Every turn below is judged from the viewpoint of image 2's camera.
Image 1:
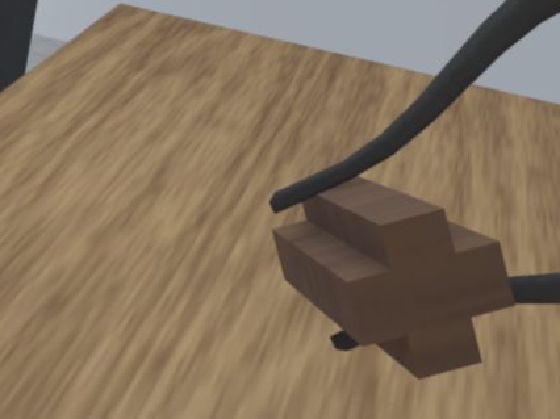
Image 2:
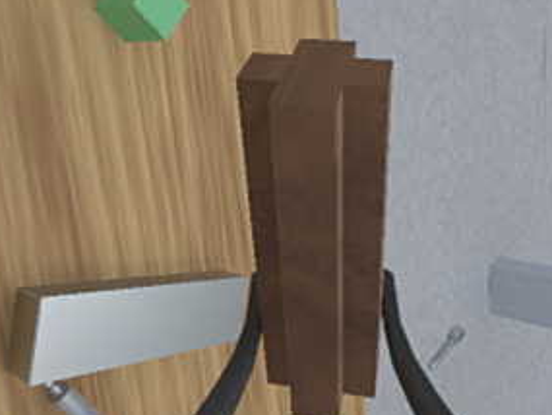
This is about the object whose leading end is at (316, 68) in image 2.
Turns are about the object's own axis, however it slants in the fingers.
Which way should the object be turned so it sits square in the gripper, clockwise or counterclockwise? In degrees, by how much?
10° counterclockwise

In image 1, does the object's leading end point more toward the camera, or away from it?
toward
